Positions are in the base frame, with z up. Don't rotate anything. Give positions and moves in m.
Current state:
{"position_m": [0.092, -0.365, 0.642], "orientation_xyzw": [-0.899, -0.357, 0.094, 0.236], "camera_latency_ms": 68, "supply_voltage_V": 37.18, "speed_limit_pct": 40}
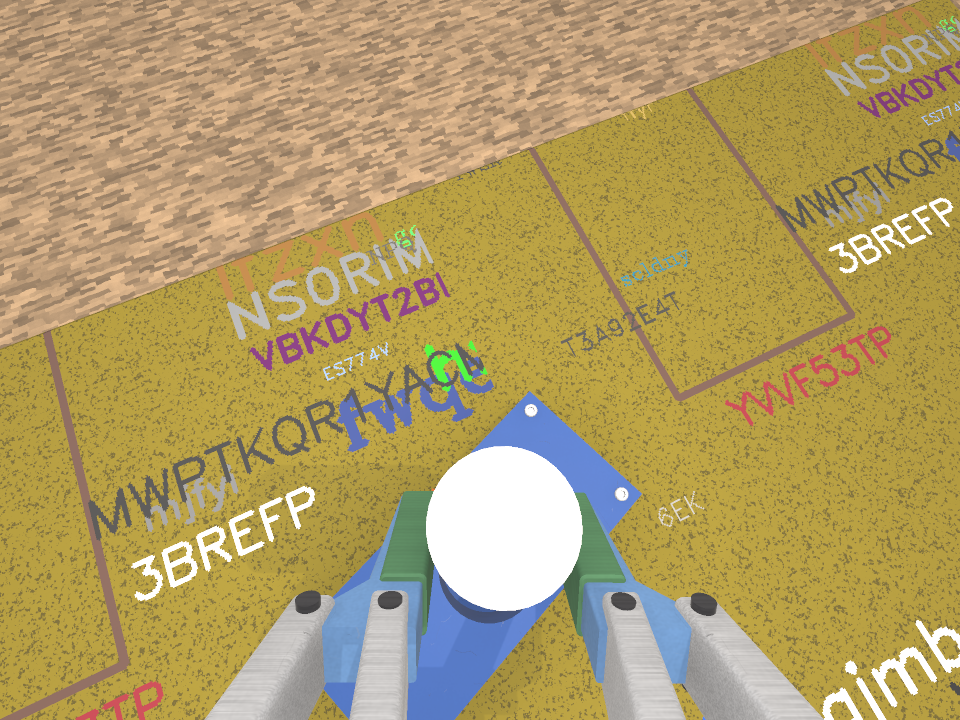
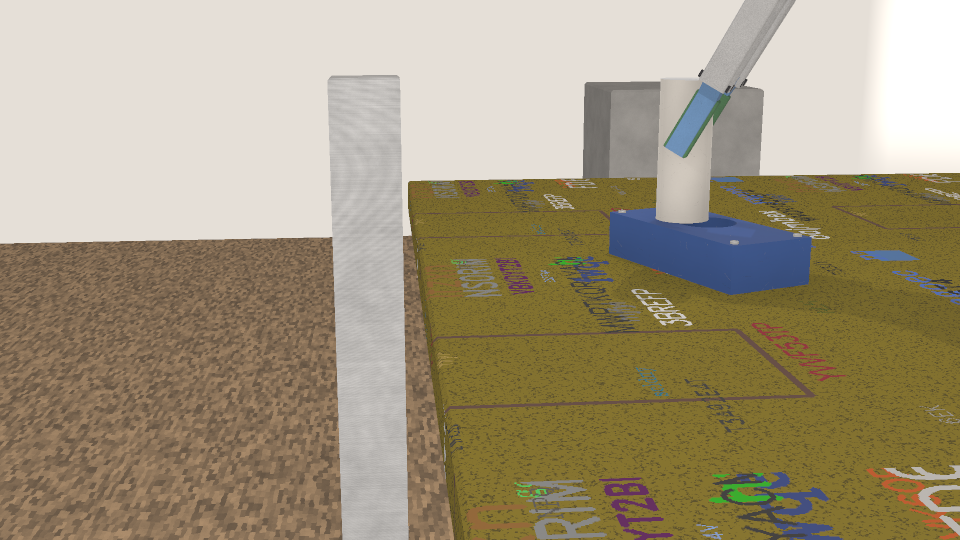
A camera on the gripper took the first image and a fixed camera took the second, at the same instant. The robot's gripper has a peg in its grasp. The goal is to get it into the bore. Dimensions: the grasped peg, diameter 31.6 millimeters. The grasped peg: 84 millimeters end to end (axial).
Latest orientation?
[-0.899, -0.357, 0.094, 0.236]

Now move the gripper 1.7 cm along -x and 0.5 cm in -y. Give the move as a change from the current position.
[-0.017, -0.005, 0.000]
